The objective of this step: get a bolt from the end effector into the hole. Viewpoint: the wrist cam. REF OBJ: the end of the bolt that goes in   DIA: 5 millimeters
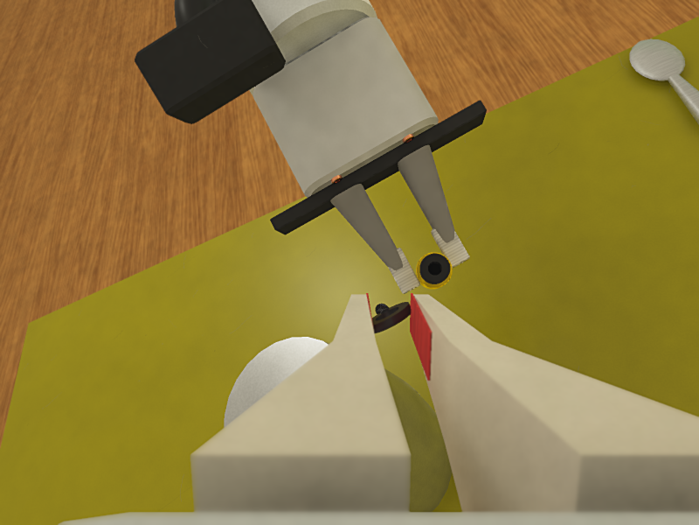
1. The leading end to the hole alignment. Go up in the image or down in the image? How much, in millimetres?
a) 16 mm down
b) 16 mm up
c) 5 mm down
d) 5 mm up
b

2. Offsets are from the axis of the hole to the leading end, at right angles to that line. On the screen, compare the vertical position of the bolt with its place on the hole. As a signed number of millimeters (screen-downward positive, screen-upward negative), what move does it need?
-16 mm

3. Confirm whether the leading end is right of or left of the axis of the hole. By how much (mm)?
left, 20 mm

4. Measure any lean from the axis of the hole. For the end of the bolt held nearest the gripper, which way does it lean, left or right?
right

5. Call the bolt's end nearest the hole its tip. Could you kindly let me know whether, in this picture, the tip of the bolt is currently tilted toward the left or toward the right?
The tip is tilted toward the left.

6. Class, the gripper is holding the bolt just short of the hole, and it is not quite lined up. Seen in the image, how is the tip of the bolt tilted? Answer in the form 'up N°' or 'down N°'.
up 6°

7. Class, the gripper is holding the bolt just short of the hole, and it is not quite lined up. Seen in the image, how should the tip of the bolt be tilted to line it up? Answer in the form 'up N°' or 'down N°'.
down 6°

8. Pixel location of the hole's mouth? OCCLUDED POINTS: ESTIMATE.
(435, 268)

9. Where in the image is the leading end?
(381, 309)

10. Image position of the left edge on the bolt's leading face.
(375, 309)

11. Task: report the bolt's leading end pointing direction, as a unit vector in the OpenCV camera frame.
[-0.06, -0.03, 1.00]

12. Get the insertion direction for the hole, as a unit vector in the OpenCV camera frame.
[0.14, 0.07, 0.99]

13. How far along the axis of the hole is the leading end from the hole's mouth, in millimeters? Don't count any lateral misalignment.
Can't tell exactly when looking along the axis: about 0 to 5 mm. A look from the side would help.

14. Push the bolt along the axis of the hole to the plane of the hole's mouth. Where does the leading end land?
(381, 309)

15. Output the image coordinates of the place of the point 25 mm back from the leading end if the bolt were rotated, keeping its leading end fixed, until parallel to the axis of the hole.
(375, 311)
